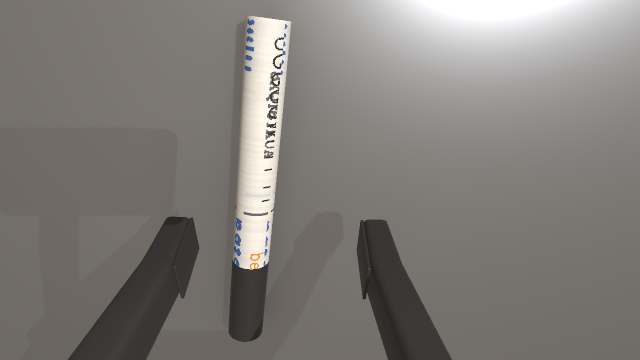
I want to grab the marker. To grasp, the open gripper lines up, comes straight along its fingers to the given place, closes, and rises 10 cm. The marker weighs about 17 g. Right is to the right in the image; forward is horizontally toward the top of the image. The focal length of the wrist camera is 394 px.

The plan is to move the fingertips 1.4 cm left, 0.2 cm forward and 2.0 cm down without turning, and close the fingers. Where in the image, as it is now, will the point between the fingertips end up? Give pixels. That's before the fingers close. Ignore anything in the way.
[249, 206]

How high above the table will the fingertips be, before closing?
0.7 cm

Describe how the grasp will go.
It's held firmly, and lifts cleanly.

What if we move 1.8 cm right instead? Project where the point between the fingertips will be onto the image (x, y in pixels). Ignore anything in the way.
[325, 233]

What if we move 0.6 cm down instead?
[279, 225]

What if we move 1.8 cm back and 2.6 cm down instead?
[283, 241]
